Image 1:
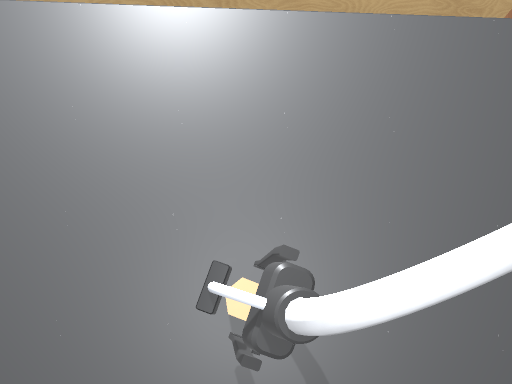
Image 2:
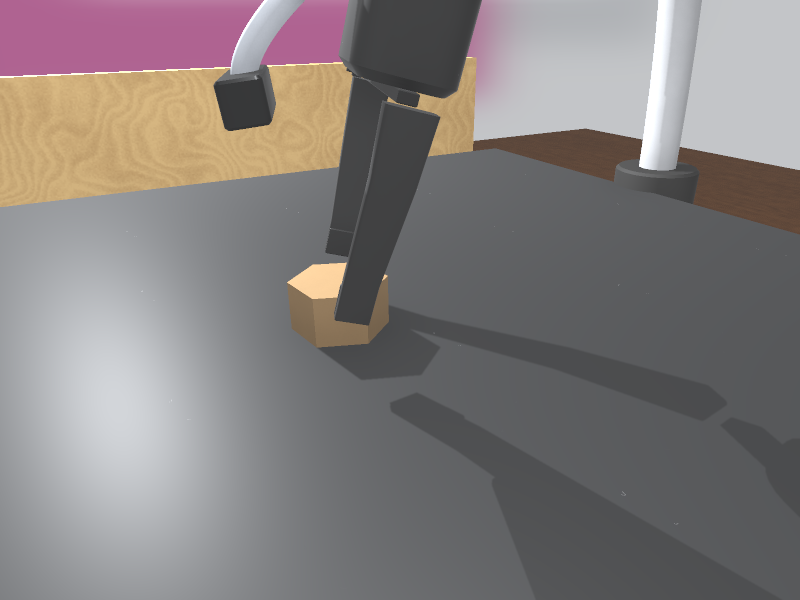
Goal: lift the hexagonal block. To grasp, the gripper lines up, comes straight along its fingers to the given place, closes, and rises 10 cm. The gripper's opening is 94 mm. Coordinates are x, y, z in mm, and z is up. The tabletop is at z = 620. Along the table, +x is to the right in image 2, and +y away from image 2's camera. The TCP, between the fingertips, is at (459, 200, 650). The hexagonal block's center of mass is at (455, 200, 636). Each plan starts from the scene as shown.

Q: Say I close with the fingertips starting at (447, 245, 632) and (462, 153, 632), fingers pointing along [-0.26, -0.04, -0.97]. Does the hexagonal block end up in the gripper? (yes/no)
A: yes

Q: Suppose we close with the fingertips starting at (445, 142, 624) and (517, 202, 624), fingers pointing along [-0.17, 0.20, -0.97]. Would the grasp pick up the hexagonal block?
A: No.

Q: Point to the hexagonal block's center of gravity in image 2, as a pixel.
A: (339, 302)

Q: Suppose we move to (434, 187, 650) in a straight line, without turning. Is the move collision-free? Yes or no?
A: Yes

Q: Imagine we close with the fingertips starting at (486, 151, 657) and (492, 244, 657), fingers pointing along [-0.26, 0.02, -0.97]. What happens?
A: The fingers miss it, and close on air.

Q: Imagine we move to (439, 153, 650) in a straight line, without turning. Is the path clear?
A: No.

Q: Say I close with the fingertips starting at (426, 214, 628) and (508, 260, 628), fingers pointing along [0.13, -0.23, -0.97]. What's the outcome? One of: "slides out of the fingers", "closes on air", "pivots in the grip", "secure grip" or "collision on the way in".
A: collision on the way in

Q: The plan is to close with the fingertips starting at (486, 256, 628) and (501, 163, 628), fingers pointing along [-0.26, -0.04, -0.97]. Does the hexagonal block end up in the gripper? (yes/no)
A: no

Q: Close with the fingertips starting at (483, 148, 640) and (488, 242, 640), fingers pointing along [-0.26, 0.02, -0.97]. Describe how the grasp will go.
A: It slips out as the fingers close.

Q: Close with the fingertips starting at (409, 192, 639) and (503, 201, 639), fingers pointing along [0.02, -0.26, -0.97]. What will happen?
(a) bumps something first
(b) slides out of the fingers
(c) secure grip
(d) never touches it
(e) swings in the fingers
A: c

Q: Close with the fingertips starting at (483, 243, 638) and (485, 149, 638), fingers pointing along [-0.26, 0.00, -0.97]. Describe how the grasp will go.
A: It slips out as the fingers close.
